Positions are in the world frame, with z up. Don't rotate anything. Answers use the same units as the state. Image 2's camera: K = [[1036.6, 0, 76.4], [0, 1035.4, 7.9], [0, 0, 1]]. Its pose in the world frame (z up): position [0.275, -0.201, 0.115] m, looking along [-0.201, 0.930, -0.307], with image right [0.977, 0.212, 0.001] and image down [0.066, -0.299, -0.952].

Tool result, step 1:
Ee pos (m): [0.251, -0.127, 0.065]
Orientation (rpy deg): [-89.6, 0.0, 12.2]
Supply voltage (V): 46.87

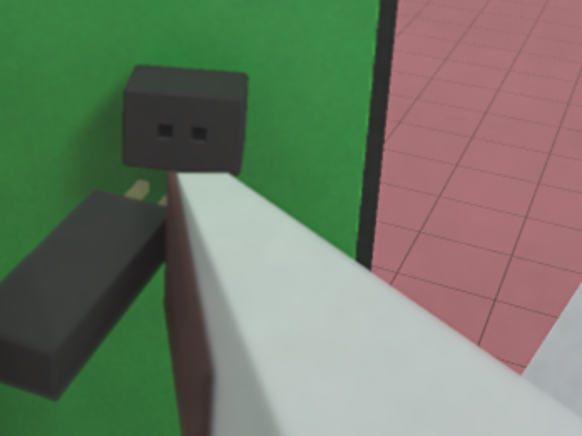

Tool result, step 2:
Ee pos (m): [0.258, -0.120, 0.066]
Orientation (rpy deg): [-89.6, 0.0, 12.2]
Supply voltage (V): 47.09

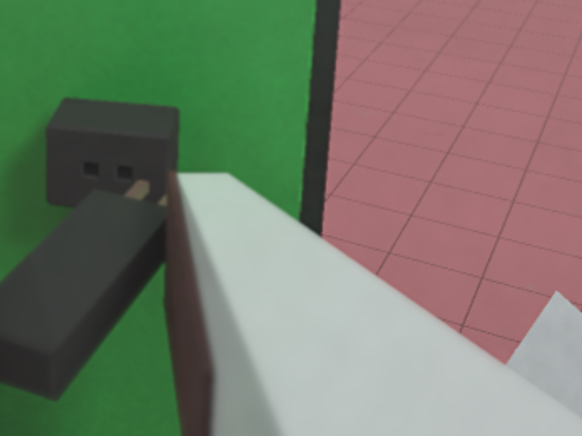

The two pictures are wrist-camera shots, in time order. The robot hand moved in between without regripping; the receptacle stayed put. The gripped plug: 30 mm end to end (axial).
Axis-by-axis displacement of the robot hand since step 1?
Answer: [0.007, 0.007, 0.001]
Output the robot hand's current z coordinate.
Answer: 0.066 m
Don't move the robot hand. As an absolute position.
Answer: [0.258, -0.120, 0.066]
